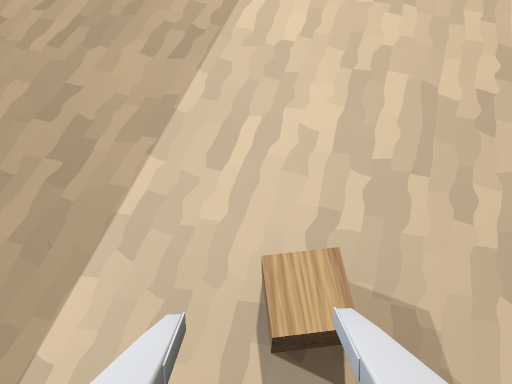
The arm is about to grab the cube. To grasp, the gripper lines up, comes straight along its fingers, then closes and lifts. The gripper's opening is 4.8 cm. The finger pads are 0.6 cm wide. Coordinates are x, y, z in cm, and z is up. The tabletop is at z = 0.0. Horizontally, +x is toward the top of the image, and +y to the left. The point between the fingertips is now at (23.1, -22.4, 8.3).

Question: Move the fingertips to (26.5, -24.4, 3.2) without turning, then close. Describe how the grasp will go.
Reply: It's held firmly, and lifts cleanly.

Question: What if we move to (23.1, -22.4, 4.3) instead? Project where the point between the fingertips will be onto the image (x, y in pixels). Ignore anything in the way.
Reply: (260, 343)

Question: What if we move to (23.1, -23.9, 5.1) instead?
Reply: (298, 339)

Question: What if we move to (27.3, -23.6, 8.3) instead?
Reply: (290, 206)

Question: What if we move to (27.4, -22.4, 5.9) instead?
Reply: (259, 232)

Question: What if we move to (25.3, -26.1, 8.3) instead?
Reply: (363, 256)
